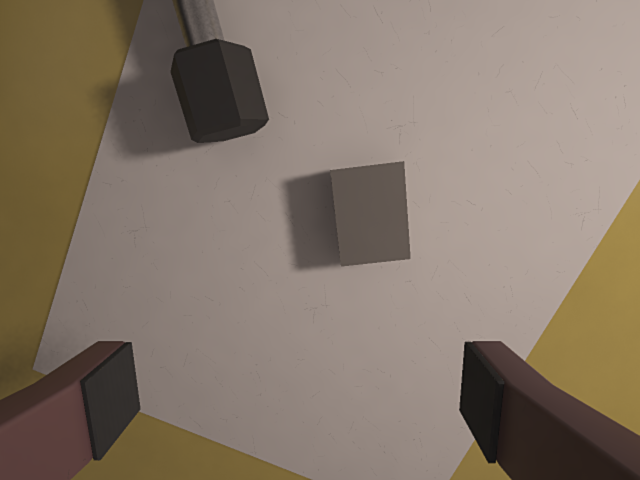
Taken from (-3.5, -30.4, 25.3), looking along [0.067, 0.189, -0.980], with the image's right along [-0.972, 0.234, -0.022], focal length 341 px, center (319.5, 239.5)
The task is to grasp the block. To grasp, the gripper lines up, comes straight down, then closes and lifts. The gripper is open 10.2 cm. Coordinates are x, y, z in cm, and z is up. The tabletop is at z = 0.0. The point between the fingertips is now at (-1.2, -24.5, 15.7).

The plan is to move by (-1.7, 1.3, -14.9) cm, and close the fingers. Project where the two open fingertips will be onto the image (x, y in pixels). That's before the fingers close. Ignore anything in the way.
(273, 268) and (410, 268)

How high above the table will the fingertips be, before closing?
0.8 cm

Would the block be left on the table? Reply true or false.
true
